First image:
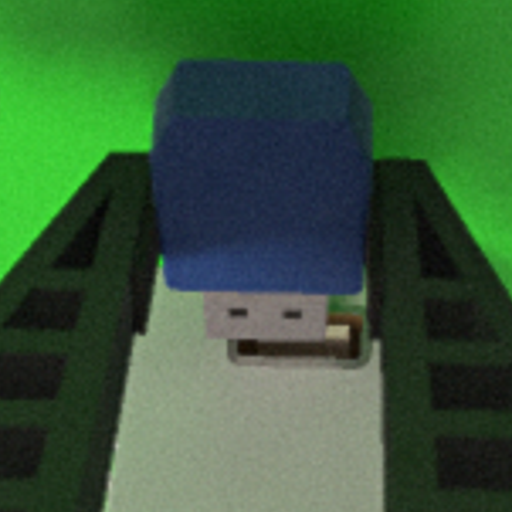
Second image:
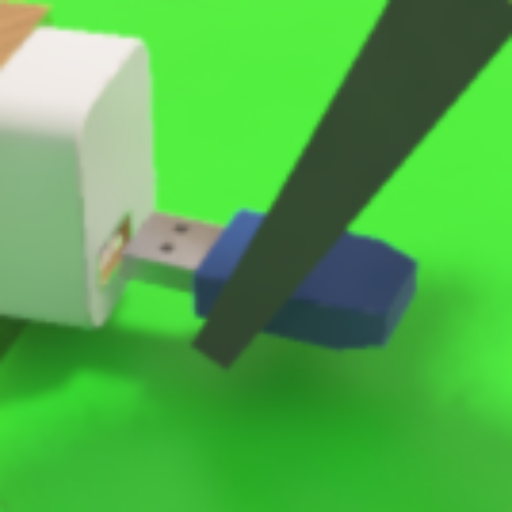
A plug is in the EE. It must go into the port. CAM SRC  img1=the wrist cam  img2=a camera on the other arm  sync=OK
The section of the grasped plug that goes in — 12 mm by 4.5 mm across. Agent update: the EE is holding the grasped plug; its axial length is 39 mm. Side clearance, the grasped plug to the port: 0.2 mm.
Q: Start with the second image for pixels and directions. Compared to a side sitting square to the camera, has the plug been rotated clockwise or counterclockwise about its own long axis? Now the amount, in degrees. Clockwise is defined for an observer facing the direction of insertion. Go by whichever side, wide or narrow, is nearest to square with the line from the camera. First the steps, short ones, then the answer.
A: Across its leading end, its midline runs from (136, 230) to (137, 256)
Square to the camera, that would run from (140, 228) to (133, 259)
So it's rolled about 36° counterclockwise
=> Counterclockwise, 36°

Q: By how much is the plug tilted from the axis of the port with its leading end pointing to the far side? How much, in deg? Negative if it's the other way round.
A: +2

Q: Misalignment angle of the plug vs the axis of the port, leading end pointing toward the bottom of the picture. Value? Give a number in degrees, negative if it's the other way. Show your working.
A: Leading end at (136, 243)
30 mm back along its center line: (337, 288)
If it were straight, that would be at (342, 273)
The difference has a component of 15.9 px toward the bottom of the picture
At about 7.24 px/mm, that's 15.9 / 7.24 = 2.2 mm
Its tail end leans asin(2.2 / 30) = 4° that way, so its leading end points toward the top of the picture
=> -4

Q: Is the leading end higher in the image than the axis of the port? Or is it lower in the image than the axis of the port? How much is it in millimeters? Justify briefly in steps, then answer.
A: Leading end at (136, 243), port at (115, 250)
Gap along the axis ≈ 2.1 mm
Pushed straight in, it lands at (123, 241)
Its miss has a component of 9.6 px toward the top of the picture
Scale that way ≈ 7.07 px/mm
Offset = 9.6 / 7.07 = 1.4 mm
=> Higher, 1.4 mm

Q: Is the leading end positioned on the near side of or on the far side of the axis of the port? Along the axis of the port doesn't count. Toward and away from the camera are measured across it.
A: Far side

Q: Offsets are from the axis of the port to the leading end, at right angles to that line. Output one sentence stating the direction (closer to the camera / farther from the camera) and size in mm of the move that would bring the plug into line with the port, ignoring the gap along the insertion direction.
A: Move it 3.0 mm closer to the camera.

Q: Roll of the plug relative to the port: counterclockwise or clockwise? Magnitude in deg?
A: Counterclockwise, 2°
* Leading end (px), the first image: (266, 321)
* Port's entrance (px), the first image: (300, 335)
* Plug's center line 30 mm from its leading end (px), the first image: (263, 153)
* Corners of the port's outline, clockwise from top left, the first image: (240, 312), (362, 314), (360, 359), (236, 356)
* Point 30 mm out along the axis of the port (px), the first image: (277, 183)
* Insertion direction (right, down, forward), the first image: [0.03, 0.53, 0.85]
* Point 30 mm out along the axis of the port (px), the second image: (321, 280)
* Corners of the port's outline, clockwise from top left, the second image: (129, 213), (130, 243), (101, 287), (99, 257)
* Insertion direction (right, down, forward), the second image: [-0.95, -0.17, 0.26]
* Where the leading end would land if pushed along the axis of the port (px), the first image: (268, 330)

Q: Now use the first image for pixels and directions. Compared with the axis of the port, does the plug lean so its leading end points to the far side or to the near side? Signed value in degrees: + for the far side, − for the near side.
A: -2

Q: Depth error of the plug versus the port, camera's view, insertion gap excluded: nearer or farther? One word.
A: farther

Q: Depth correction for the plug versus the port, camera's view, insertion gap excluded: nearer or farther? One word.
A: nearer
